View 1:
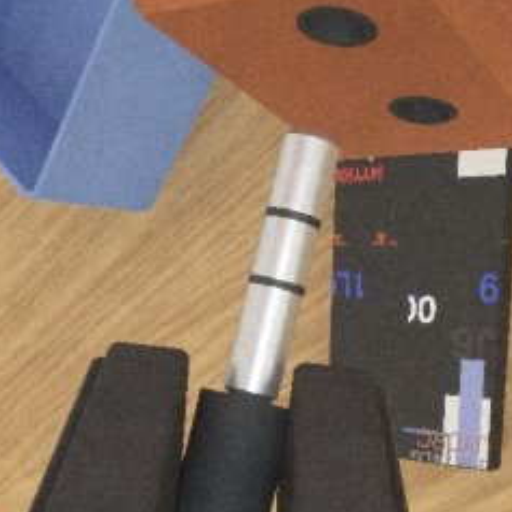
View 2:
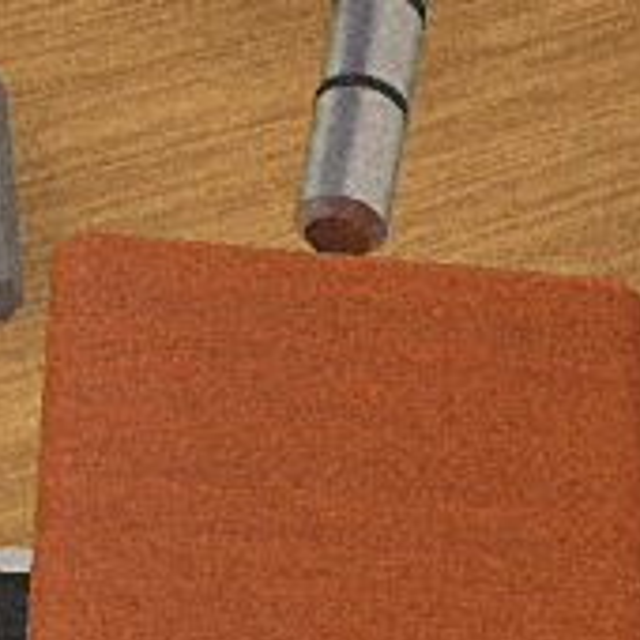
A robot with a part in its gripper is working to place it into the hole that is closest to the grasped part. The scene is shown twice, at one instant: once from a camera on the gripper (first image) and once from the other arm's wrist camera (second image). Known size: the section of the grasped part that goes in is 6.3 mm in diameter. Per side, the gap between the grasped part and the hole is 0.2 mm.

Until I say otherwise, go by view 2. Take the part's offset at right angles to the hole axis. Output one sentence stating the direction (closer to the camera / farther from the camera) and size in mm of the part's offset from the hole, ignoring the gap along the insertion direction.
The part is 5.0 mm farther from the camera.
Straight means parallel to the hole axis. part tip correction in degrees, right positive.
8
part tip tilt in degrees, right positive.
-8
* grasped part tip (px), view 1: [313, 135]
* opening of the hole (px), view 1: [336, 27]
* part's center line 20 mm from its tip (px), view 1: [270, 312]
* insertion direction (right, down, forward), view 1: [0.13, -0.99, 0.01]
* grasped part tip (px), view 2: [337, 238]
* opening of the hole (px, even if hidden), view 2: [274, 325]
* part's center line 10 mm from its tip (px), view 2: [361, 107]
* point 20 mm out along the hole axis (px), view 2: [284, 37]
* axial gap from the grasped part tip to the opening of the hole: 9.3 mm
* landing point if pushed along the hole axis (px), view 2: [333, 369]
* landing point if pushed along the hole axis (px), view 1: [325, 52]
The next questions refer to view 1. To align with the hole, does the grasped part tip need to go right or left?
right
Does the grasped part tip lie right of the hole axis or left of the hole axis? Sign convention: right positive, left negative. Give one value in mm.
-0.9
